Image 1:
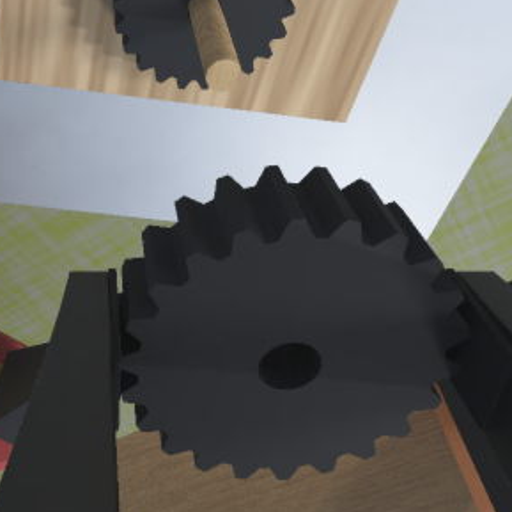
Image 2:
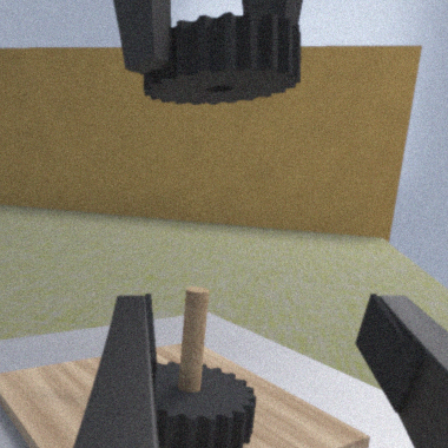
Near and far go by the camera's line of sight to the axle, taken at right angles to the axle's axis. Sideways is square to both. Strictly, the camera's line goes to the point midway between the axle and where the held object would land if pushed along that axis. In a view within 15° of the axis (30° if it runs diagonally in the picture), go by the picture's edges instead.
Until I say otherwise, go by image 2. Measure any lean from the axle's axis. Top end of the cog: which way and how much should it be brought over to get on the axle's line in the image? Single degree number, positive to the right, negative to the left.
6°
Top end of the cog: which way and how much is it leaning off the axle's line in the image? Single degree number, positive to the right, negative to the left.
-6°
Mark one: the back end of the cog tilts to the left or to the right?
left
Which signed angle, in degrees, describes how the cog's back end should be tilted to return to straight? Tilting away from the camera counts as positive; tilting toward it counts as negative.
-6°
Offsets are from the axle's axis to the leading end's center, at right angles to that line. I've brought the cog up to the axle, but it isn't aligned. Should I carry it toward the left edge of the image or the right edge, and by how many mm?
The left edge, 2 mm
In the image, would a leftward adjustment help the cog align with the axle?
Yes
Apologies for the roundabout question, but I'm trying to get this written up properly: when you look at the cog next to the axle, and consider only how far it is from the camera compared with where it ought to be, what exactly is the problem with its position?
It's too close to the camera
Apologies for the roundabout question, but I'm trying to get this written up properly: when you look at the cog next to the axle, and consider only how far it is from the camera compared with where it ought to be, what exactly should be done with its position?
Move it farther from the camera
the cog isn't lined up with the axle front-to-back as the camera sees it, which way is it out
forward, toward the camera
